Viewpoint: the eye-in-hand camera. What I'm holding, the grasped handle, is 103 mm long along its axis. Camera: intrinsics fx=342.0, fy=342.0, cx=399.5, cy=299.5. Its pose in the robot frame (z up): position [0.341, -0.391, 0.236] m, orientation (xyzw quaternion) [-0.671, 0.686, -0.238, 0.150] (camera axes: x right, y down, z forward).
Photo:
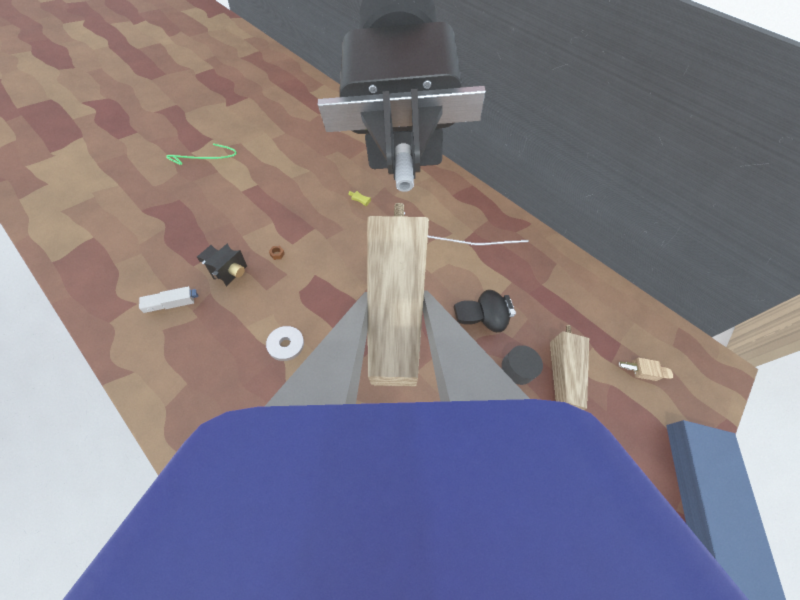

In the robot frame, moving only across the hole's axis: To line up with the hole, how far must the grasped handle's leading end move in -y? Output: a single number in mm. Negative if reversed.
3
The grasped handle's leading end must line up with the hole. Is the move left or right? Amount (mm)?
Right, 4 mm
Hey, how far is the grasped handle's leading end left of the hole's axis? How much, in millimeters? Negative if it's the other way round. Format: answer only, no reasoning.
4
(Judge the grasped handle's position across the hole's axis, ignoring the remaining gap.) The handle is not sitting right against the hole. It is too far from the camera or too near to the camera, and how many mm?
Too far from the camera, by 2 mm.
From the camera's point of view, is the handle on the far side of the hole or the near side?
The far side
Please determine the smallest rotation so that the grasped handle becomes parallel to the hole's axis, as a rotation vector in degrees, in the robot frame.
[0, 1, 3]
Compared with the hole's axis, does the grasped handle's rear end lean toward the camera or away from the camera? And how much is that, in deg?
0 deg
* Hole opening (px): x=404, y=185
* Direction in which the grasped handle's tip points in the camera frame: [0.03, -0.91, 0.40]
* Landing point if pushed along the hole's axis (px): x=398, y=188
